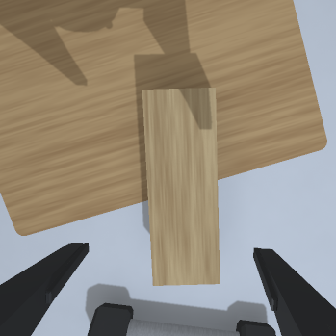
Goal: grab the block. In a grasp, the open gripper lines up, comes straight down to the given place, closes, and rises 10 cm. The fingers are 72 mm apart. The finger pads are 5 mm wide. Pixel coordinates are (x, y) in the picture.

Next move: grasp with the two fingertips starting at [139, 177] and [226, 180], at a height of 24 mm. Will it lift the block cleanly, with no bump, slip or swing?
Yes.
